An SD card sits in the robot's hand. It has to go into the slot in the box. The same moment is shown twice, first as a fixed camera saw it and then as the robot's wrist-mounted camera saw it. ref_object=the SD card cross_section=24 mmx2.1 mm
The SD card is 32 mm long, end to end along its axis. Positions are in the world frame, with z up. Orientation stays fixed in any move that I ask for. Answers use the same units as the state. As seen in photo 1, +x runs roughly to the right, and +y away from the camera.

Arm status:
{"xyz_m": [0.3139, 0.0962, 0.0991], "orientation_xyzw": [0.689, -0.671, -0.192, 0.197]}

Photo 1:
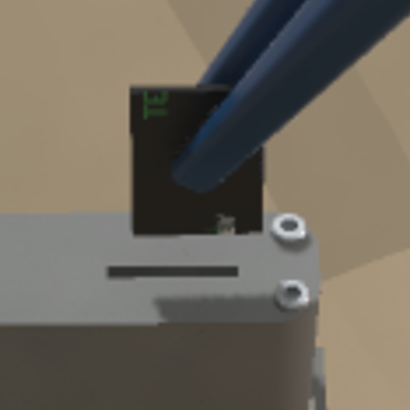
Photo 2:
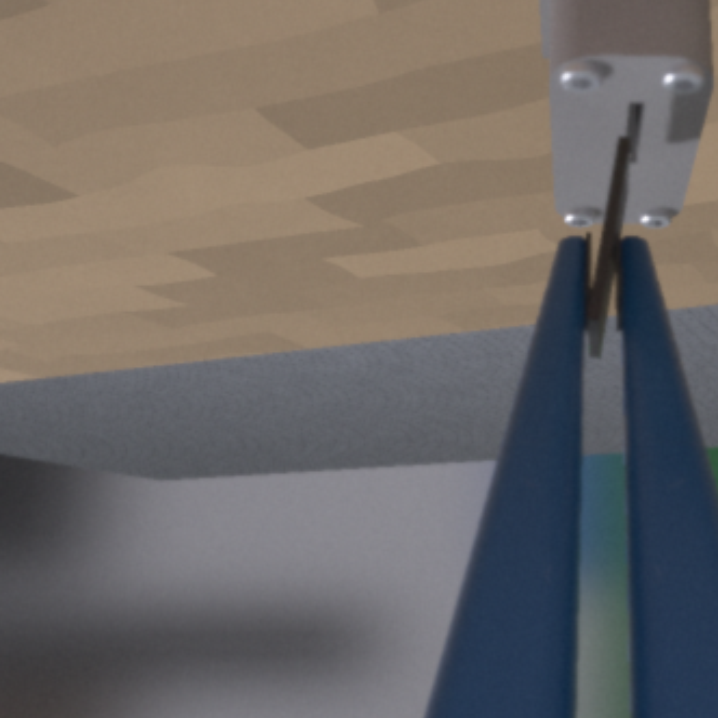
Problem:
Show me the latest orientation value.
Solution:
[0.689, -0.671, -0.192, 0.197]
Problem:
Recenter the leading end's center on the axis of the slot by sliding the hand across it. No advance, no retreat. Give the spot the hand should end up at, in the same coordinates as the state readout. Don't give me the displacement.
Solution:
[0.3094, 0.0941, 0.0991]
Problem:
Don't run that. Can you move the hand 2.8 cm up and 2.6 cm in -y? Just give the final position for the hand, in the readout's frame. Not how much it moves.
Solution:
[0.3139, 0.0702, 0.1271]
